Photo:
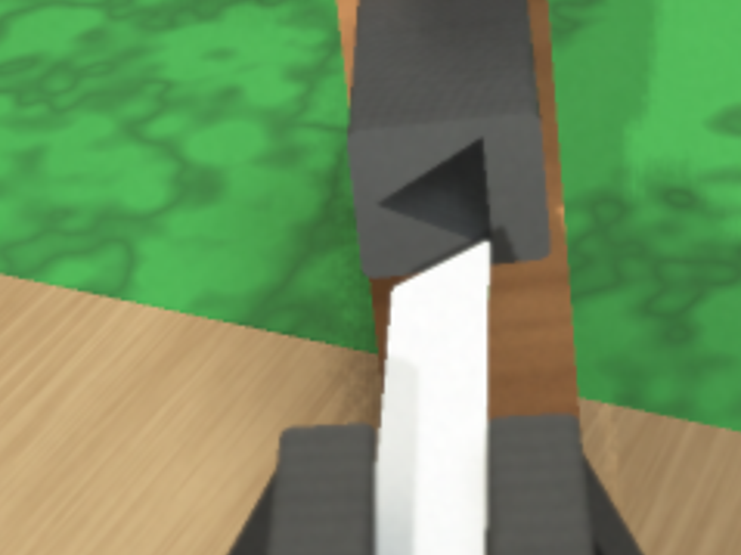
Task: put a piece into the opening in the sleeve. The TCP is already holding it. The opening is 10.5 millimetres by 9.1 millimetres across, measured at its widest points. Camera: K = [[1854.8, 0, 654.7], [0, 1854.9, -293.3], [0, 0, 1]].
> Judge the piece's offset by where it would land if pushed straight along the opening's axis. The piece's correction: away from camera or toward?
Toward the camera.
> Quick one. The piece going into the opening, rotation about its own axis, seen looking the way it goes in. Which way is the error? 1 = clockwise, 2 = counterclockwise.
1
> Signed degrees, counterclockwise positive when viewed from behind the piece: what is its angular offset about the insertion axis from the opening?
-5
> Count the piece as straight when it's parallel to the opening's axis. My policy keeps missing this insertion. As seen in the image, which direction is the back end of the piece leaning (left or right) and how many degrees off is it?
Left, 2 degrees
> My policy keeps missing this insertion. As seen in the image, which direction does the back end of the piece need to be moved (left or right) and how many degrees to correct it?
Right, 2 degrees
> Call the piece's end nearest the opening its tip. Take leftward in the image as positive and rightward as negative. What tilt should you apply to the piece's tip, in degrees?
2°
